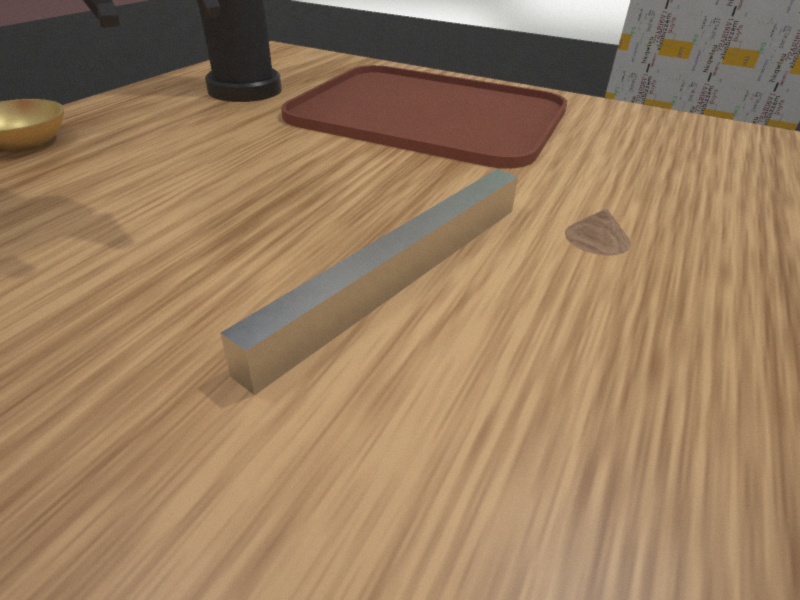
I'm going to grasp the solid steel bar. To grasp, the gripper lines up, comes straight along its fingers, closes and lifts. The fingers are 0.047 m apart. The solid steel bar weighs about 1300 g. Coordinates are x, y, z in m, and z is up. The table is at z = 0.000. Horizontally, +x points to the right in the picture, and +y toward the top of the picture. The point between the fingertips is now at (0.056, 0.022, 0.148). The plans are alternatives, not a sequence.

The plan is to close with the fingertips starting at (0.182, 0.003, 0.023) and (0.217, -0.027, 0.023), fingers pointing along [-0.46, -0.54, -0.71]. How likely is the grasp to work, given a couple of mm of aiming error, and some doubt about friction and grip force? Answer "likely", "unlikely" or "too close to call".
likely

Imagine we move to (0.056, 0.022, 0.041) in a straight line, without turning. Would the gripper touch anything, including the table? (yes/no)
no
